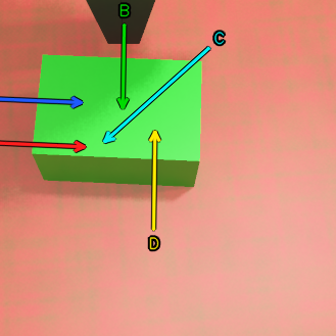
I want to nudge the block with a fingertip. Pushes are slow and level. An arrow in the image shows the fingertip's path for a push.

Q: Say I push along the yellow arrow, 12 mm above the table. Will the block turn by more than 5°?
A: Yes.
